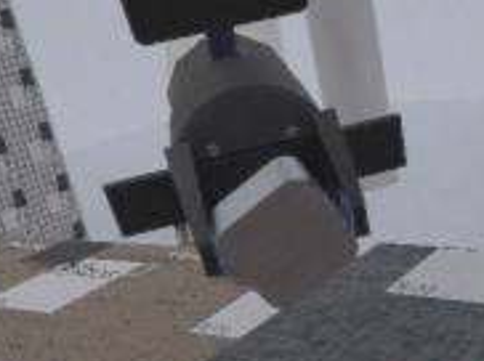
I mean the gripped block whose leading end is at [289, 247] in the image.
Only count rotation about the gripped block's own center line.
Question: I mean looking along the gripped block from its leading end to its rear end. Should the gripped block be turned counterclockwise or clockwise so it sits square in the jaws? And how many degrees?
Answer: Clockwise, 26°
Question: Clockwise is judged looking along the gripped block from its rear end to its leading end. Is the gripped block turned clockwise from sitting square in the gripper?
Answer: Yes
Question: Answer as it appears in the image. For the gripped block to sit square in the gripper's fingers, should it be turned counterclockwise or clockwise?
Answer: Clockwise
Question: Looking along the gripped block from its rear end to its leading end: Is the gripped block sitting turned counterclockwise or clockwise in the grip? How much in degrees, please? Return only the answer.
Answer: Clockwise, 26°
